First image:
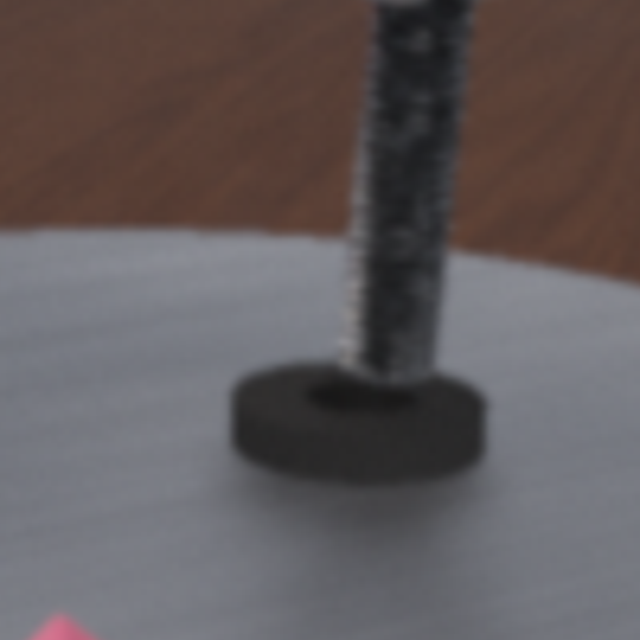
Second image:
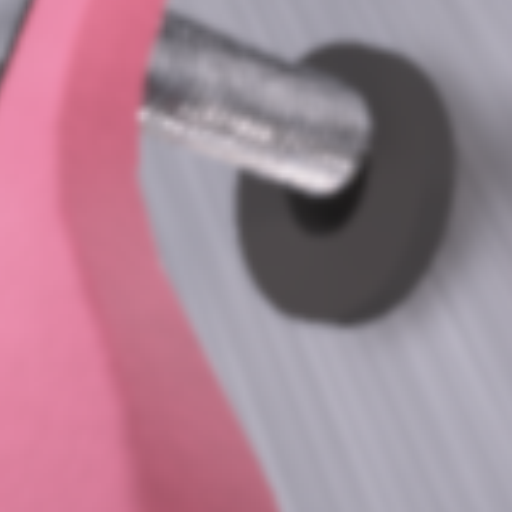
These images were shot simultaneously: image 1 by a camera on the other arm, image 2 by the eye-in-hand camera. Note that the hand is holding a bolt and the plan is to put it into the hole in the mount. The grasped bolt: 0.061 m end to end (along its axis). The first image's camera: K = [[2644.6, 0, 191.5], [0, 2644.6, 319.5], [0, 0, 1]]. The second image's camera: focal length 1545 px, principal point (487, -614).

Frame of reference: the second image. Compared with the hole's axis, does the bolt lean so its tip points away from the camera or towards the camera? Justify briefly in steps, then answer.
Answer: Tip at (329, 138)
30 mm back along its center line: (66, 35)
If it were straight, that would be at (25, 65)
The difference has a component of 27.5 px towards the camera
At about 9.32 px/mm, that's 27.5 / 9.32 = 3.0 mm
Its tail end leans asin(3.0 / 30) = 6° that way, so its tip points away from the camera
Final answer: Away
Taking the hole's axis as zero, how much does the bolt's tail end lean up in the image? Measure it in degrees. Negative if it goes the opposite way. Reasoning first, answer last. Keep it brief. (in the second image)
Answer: Tip at (329, 138)
30 mm back along its center line: (66, 35)
If it were straight, that would be at (25, 65)
The difference has a component of 37.3 px up in the image
At about 16.97 px/mm, that's 37.3 / 16.97 = 2.2 mm
Its tail end leans asin(2.2 / 30) = 4° that way, so its tip points down in the image
Final answer: +4
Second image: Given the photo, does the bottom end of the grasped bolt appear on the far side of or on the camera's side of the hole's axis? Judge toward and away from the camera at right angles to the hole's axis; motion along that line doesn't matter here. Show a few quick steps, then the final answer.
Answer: The second image: tip at (329, 138), hole at (326, 175)
The first image: tip at (385, 364), hole at (359, 397)
Let g be the gap along the axis, d the offset away from the second image's camera, and s the offset downward in the second image
s ≈ -2.6 mm
In the second image it looks 0.4 mm out along the axis: 0.68 g + 0.73 d + 0.01 s = 0.4
In the first image it looks 2.6 mm out along the axis: 0.95 g + 0.29 d + 0.06 s = 2.6
Solving: g = 3.8 mm, d = -3.0 mm
Final answer: Camera's side
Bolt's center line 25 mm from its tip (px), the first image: (418, 55)
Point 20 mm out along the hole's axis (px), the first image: (370, 150)
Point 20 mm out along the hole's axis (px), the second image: (141, 135)
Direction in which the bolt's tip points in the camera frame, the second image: [0.50, 0.55, 0.67]
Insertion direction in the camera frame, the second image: [0.60, 0.47, 0.65]
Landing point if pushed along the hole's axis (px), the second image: (361, 145)
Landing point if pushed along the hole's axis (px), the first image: (383, 411)
